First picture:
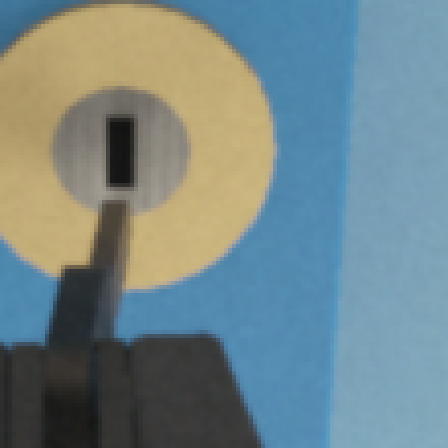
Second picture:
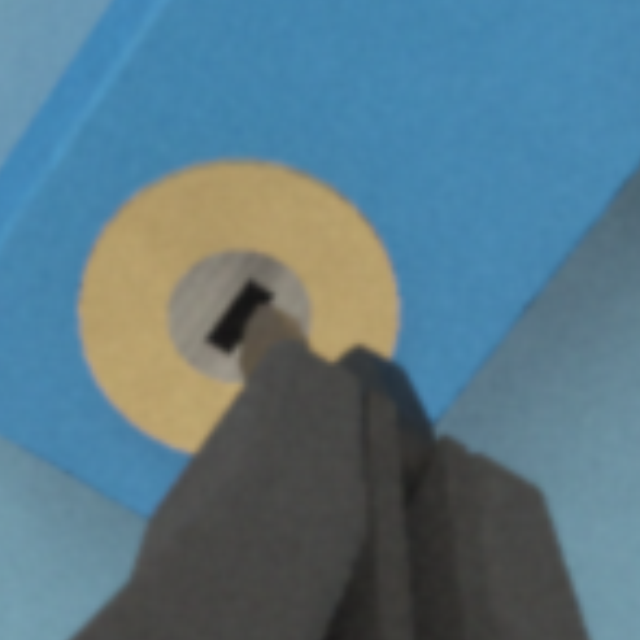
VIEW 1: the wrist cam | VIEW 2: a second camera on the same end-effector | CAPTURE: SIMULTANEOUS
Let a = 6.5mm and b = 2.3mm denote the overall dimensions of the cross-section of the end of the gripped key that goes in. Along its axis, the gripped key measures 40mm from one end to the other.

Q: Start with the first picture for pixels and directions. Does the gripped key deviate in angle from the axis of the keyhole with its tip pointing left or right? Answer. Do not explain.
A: Right
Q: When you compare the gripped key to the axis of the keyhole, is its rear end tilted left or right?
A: Left
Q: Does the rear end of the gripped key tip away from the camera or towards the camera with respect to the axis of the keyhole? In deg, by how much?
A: 4° away
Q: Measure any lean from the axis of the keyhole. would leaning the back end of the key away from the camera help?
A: no
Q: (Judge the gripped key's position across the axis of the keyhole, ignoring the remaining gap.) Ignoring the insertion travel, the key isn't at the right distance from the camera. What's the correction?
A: Bring it closer to the camera.
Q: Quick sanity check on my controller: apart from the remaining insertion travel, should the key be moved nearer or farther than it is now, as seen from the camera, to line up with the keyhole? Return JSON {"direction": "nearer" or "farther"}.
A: {"direction": "nearer"}
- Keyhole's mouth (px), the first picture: [121, 152]
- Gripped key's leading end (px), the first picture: [119, 217]
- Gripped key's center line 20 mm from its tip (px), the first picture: [95, 334]
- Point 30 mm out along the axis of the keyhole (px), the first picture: [119, 300]
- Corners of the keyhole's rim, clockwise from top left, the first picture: [105, 115], [137, 115], [136, 189], [104, 188]
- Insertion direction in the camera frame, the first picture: [0.02, -0.50, 0.87]
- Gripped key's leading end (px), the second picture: [265, 320]
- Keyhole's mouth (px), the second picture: [239, 317]
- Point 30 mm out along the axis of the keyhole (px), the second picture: [249, 478]
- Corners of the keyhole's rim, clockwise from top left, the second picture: [249, 277], [276, 294], [230, 356], [203, 340]
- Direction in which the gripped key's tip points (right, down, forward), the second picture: [-0.18, -0.46, 0.87]
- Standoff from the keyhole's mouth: 6.8 mm
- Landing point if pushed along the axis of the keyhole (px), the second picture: [262, 288]
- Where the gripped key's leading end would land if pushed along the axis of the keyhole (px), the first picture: [119, 186]
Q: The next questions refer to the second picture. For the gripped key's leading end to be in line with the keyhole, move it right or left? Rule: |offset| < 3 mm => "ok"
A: ok
